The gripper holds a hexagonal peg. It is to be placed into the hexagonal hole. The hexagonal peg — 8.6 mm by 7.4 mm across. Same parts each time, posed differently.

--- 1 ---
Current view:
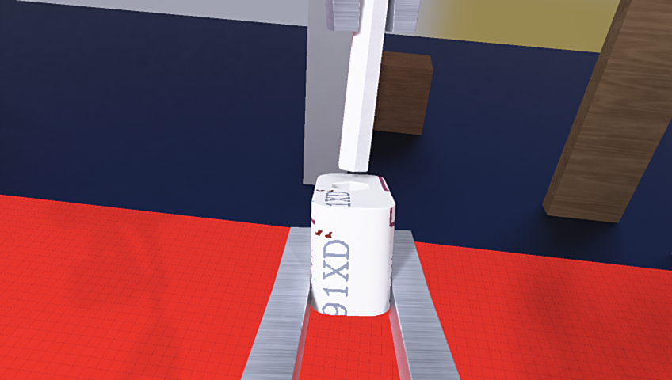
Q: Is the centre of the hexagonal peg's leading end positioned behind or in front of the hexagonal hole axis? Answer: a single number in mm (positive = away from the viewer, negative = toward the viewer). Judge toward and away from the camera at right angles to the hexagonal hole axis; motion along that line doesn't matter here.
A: 9.0
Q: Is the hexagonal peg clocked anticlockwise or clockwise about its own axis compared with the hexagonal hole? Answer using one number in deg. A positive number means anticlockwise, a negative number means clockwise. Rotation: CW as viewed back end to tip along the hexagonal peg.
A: 3
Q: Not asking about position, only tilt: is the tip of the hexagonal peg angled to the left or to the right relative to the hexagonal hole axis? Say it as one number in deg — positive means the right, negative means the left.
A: -4
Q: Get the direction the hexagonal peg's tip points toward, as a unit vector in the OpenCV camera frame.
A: [-0.10, 0.97, 0.22]

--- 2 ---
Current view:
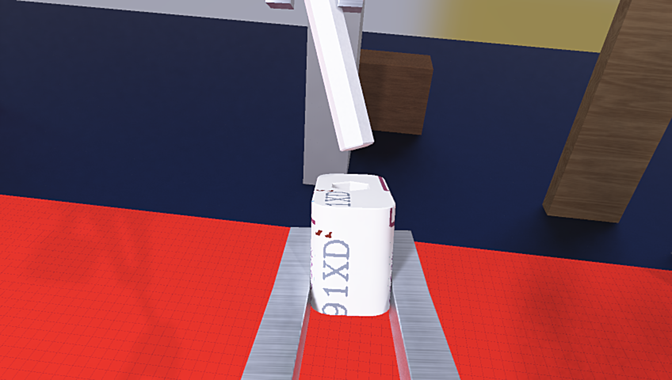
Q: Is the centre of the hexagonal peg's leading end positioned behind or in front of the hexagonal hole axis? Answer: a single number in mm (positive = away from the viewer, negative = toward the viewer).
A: -0.8
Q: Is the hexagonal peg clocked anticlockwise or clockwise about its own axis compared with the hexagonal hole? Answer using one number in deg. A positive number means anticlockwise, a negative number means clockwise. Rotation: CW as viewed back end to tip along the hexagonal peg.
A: 19
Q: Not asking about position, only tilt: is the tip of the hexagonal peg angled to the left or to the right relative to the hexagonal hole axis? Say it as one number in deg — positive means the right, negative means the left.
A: 15
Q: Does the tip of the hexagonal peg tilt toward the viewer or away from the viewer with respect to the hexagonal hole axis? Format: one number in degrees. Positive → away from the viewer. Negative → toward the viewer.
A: -13
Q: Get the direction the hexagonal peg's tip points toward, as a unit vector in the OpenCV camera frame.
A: [0.23, 0.97, -0.02]

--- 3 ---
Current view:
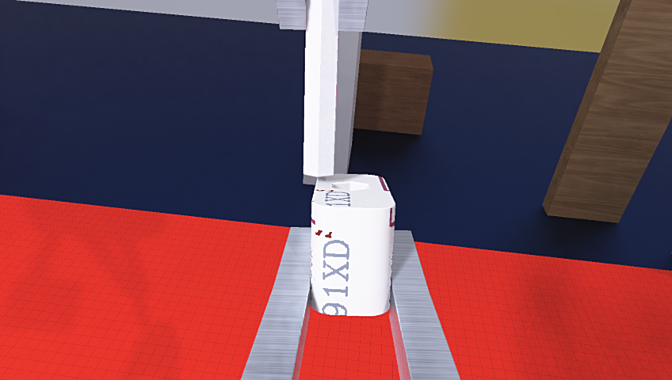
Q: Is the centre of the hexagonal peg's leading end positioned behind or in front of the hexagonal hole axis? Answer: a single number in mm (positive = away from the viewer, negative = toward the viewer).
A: 3.7
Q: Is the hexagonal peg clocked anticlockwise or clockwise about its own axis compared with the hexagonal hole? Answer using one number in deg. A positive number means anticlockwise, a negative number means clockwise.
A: -2
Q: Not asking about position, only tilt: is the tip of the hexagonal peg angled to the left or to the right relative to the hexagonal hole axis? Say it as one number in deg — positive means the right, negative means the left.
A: 0
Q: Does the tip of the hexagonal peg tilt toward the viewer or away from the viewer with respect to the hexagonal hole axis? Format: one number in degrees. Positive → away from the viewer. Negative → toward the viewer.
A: 3
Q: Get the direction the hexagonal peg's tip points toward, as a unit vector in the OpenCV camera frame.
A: [-0.03, 0.96, 0.27]

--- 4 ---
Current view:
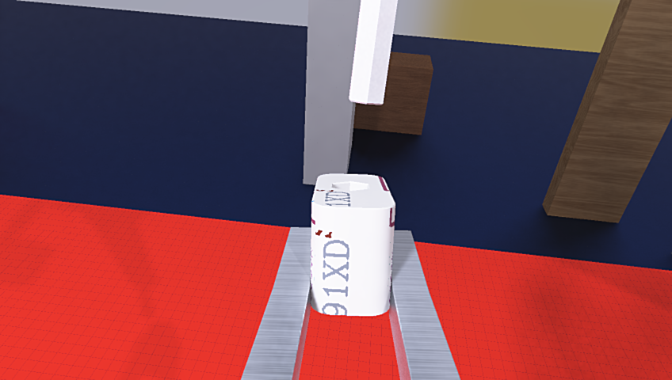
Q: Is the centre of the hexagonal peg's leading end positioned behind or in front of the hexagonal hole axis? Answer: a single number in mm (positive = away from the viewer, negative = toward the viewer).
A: -6.1
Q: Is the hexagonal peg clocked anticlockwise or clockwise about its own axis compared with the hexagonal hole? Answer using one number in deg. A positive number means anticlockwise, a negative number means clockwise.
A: 1
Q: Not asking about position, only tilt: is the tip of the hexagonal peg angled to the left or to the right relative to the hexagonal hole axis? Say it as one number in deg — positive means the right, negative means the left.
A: -5
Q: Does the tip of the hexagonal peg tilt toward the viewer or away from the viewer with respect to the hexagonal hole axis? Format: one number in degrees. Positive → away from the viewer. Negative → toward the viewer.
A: 3
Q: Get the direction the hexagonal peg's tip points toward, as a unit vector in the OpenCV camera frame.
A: [-0.11, 0.96, 0.27]

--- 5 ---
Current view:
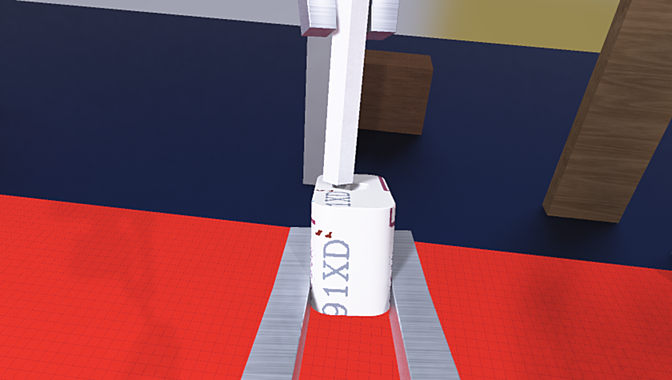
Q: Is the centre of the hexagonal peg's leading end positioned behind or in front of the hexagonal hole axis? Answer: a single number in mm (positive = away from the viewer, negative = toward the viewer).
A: 2.7
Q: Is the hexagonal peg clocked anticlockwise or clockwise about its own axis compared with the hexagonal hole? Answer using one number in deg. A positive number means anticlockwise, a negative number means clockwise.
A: -2
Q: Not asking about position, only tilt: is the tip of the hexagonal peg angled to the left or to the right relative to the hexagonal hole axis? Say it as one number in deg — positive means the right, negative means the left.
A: -3
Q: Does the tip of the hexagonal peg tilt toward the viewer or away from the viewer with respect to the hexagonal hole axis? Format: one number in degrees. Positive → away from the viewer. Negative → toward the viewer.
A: 9
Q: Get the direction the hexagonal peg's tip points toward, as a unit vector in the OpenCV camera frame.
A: [-0.07, 0.93, 0.36]

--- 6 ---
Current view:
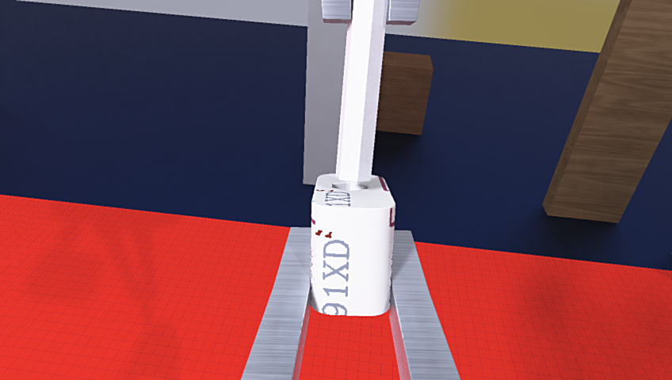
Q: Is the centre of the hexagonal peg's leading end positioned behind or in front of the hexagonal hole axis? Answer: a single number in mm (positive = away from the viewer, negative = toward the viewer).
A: -5.5
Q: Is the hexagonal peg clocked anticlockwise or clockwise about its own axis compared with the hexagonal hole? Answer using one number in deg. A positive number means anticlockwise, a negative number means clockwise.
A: 12
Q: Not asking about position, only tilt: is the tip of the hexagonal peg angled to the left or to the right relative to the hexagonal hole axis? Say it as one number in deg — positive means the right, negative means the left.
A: -3
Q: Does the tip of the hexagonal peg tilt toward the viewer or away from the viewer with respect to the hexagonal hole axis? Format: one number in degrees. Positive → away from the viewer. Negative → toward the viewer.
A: 0
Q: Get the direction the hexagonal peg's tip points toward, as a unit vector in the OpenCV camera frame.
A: [-0.08, 0.97, 0.22]

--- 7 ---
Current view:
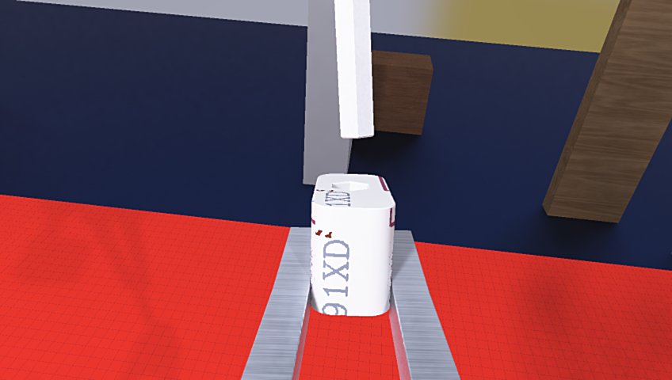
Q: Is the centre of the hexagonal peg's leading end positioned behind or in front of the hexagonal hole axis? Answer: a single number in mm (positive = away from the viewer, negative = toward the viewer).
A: -4.4
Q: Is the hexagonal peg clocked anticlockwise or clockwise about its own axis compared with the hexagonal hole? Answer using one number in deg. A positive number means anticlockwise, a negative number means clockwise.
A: 1
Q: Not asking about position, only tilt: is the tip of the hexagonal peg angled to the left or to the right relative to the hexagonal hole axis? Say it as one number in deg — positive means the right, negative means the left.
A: 4
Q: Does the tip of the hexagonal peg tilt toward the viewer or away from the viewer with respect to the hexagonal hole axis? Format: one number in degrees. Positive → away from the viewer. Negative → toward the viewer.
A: 0
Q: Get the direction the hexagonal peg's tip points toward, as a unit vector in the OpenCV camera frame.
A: [0.05, 0.98, 0.21]

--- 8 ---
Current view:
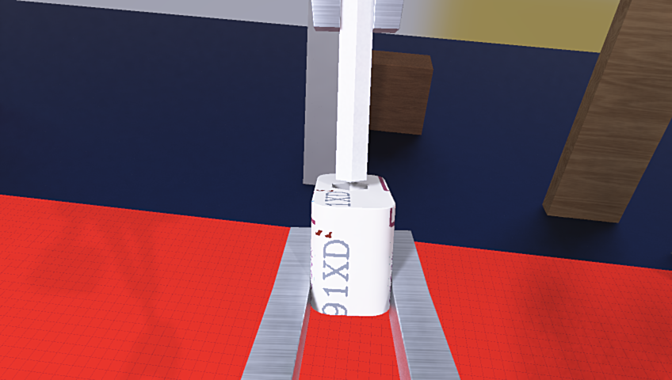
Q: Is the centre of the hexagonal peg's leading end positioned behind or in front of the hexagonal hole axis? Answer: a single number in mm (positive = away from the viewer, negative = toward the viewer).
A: 0.0
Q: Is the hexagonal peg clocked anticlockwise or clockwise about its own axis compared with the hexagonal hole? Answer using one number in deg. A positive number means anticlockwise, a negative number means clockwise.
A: 0
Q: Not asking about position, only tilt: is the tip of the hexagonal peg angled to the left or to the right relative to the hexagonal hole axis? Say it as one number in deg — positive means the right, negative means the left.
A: 0
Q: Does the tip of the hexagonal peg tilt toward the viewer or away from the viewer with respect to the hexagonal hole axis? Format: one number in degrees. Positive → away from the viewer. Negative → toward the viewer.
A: 0
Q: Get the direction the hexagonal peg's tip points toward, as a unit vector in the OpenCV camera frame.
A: [-0.03, 0.98, 0.22]
